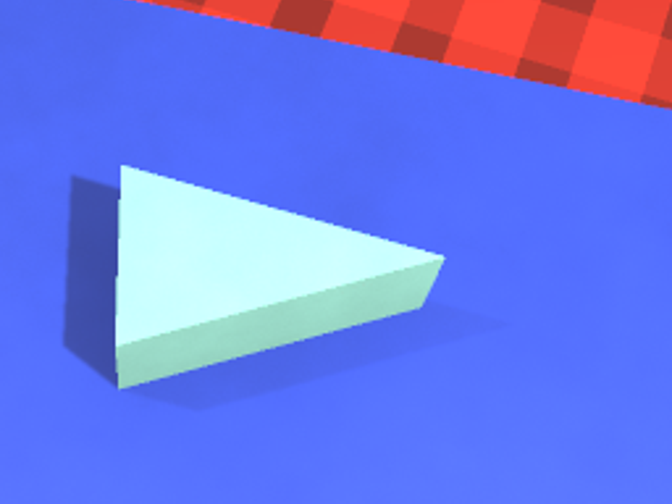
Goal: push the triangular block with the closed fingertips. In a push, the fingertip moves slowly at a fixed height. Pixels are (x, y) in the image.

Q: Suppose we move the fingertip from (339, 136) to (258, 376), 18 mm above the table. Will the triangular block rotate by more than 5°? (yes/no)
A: yes
